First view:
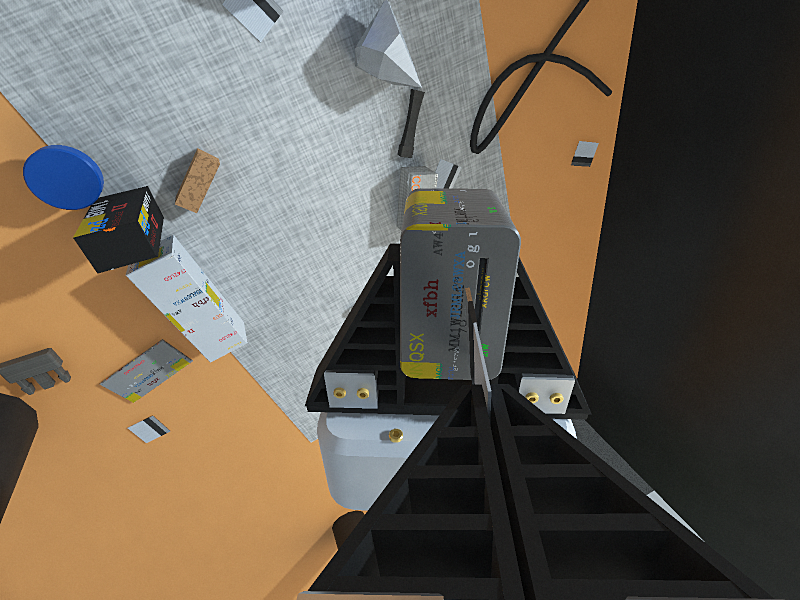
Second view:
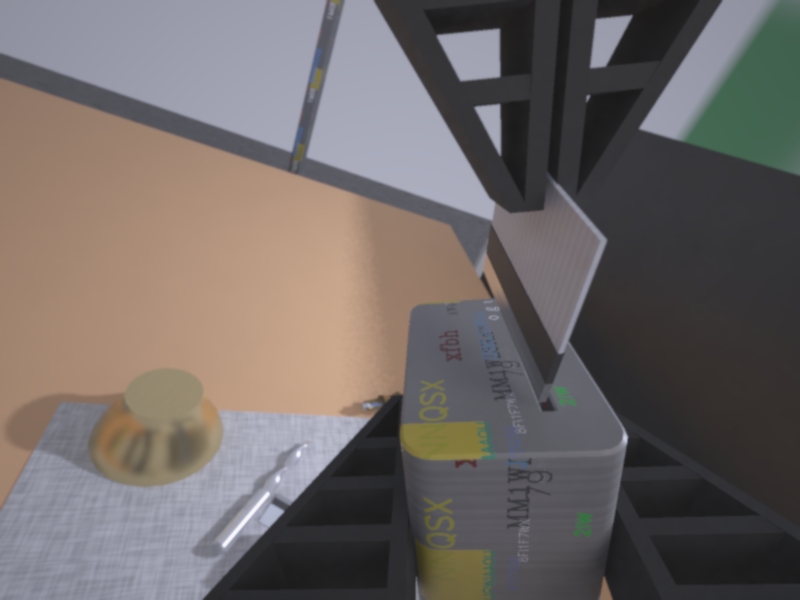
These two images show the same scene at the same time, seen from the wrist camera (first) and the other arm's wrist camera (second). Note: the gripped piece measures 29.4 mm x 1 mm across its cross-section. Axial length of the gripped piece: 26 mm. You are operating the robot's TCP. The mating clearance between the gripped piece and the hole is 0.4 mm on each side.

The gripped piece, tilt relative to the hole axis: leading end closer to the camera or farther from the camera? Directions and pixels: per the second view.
Farther
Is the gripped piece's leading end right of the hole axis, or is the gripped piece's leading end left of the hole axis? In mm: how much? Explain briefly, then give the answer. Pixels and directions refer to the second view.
Leading end at [509, 325], hole at [524, 352]
Gap along the axis ≈ 5.9 mm
Pushed straight in, it lands at [508, 356]
Its miss has a component of 15.5 px left
Scale that way ≈ 6.17 px/mm
Offset = 15.5 / 6.17 = 2.5 mm
Final answer: Left, 2.5 mm
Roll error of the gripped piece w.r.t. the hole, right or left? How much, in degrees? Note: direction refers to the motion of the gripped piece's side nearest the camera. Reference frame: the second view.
Right, 8 degrees
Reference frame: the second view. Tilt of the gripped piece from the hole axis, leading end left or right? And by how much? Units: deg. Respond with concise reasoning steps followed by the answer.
Leading end at [509, 325]
20 mm back along its center line: [535, 216]
If it were straight, that would be at [511, 200]
The difference has a component of 23.8 px right
At about 7.69 px/mm, that's 23.8 / 7.69 = 3.1 mm
Its rear end leans asin(3.1 / 20) = 9° that way, so its leading end points left
Final answer: Left, 9 degrees
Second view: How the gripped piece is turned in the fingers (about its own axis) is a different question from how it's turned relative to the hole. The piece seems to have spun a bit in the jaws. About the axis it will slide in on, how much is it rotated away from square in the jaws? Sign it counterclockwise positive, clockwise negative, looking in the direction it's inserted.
3°
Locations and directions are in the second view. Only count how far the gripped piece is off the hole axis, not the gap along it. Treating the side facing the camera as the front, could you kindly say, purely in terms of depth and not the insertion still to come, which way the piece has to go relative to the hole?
Toward the back
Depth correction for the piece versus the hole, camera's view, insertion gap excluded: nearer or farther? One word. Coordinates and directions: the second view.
farther
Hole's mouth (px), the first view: [478, 312]
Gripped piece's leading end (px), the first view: [468, 328]
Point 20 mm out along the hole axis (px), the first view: [488, 360]
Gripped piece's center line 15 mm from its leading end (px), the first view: [479, 381]
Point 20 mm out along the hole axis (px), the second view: [528, 237]
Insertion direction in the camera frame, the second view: [0.09, 0.91, 0.40]
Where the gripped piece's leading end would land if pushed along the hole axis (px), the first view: [466, 316]
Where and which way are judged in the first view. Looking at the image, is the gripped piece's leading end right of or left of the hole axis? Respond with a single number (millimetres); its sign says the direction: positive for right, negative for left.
-3.0
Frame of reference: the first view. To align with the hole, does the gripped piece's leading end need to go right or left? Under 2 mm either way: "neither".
Right
